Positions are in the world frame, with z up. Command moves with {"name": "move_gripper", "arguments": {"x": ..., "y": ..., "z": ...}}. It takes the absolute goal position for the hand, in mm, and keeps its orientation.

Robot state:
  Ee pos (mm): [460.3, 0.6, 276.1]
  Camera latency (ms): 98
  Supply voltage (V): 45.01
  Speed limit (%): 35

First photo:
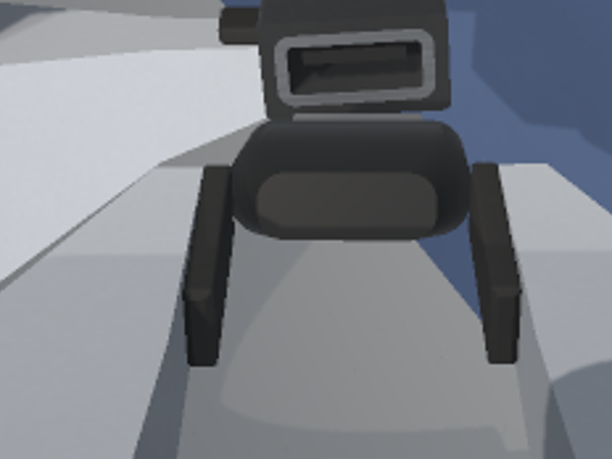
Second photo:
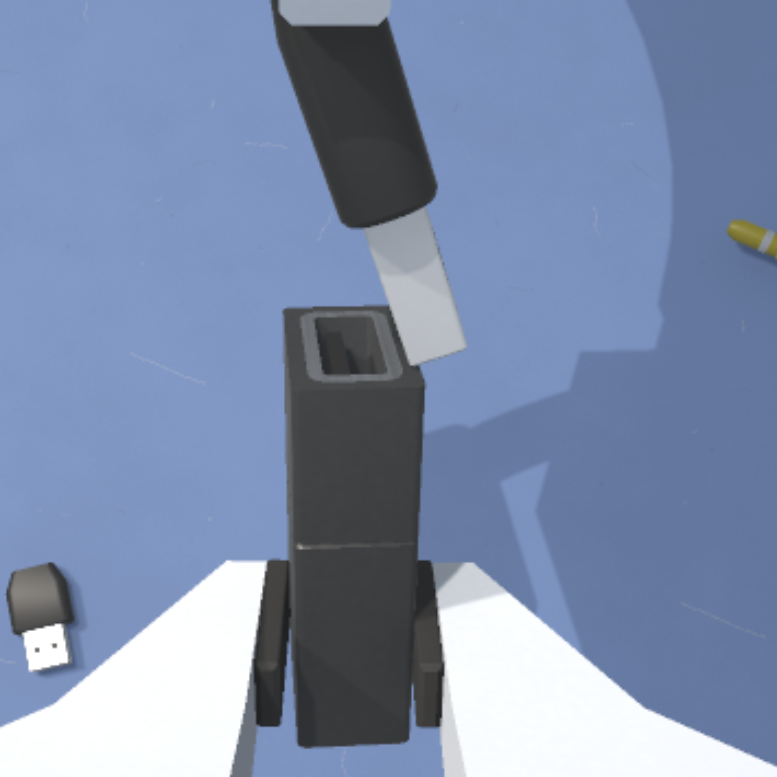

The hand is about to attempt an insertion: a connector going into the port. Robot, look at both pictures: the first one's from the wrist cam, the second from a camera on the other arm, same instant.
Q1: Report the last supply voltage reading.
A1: 45.01 V
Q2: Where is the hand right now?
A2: [460.3, 0.6, 276.1]
